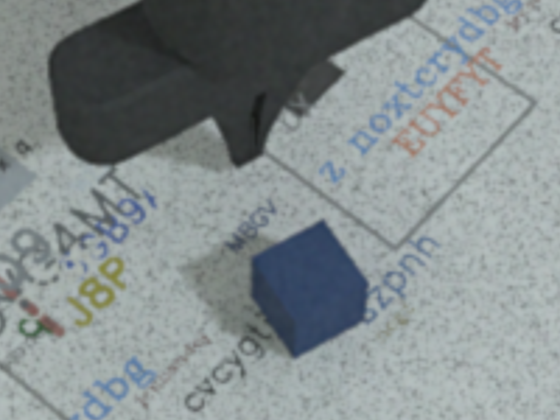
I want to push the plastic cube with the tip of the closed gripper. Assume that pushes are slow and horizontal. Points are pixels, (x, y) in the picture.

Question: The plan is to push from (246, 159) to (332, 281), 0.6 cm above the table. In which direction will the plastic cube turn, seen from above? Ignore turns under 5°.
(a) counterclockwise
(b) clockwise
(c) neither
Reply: b
